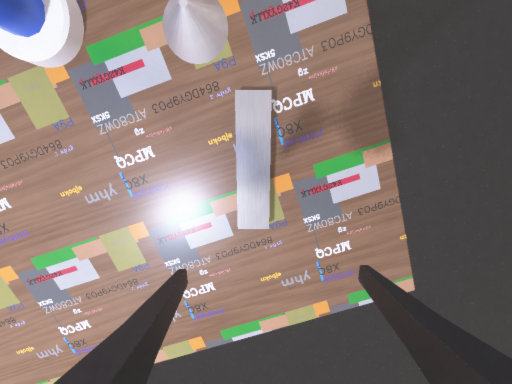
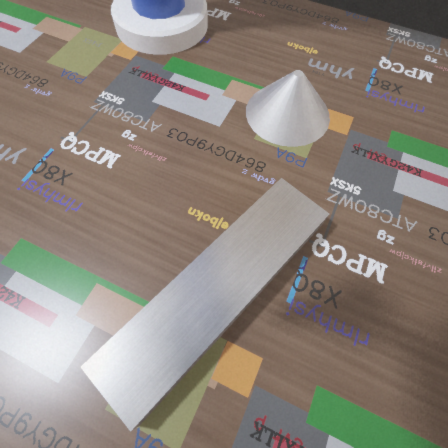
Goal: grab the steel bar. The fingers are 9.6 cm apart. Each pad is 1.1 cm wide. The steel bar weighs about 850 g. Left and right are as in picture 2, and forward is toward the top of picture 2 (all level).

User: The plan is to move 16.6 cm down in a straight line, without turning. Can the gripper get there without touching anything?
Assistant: No
